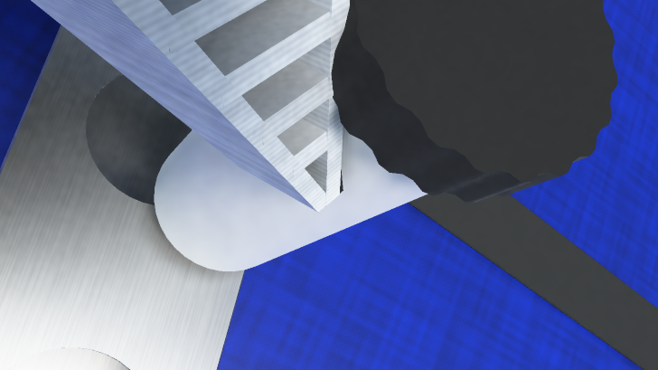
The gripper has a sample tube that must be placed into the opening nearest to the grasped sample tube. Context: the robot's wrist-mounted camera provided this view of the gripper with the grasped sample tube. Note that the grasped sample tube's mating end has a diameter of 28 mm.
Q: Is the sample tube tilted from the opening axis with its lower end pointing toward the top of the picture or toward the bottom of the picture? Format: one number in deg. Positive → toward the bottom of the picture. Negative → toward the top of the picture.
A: 2
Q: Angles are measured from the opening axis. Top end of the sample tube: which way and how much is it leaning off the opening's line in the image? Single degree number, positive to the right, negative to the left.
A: 2°
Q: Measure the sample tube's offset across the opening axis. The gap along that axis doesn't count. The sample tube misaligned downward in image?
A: Yes
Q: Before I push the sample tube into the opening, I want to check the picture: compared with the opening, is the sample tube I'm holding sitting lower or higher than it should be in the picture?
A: lower
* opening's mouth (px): (165, 135)
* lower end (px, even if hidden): (225, 202)
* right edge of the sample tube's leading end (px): (284, 210)
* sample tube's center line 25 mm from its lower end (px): (273, 169)
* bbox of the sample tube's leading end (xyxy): [160, 142, 284, 264]
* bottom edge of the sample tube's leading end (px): (222, 264)
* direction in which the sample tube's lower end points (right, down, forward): [-0.55, 0.21, 0.81]
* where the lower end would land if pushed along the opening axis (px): (220, 206)
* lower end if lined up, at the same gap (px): (170, 129)
